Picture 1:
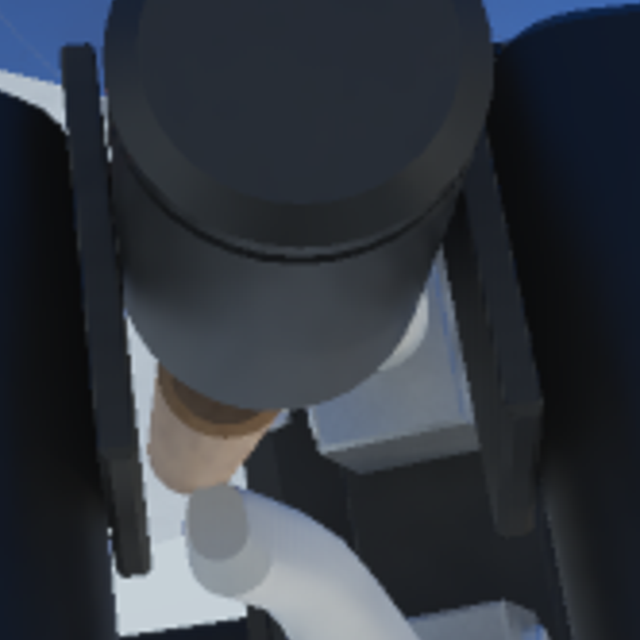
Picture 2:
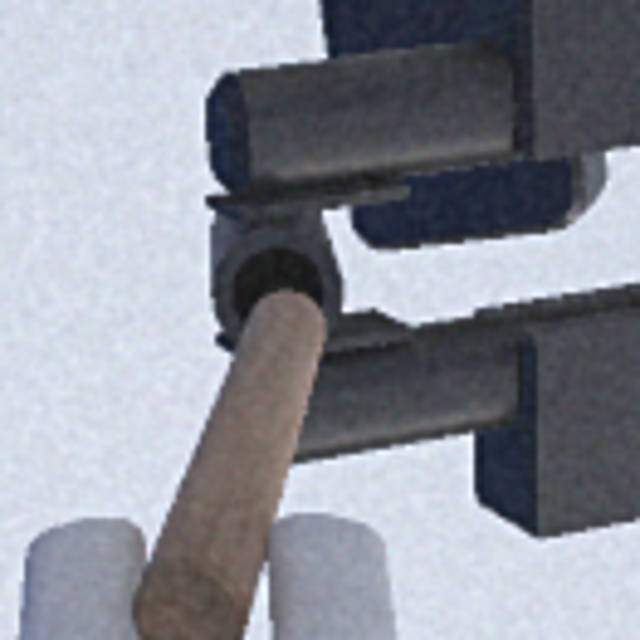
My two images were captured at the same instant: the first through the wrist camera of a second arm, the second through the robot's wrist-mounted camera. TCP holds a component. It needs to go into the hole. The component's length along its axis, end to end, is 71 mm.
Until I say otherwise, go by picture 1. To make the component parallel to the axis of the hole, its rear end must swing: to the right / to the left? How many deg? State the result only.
1° right
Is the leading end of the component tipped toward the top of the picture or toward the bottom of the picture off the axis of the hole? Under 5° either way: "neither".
Down
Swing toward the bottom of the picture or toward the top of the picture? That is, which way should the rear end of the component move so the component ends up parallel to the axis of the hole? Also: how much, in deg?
7° down
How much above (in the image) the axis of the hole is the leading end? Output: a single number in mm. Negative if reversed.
-0.3
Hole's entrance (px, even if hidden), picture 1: x=270, y=259
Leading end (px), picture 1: x=226, y=368
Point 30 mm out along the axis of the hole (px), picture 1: x=251, y=396
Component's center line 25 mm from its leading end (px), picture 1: x=211, y=404
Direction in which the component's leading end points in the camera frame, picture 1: [-0.04, -0.21, -0.98]
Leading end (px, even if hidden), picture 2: x=287, y=328
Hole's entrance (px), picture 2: x=277, y=293
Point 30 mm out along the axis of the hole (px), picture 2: x=290, y=369
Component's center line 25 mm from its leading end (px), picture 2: x=261, y=403
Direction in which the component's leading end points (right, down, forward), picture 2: [0.12, -0.38, 0.92]
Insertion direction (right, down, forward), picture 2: [0.00, -0.37, 0.93]
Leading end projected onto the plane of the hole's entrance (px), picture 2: x=278, y=278
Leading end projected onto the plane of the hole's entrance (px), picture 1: x=235, y=265
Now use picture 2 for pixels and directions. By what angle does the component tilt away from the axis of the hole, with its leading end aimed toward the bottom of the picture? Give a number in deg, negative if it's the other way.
0
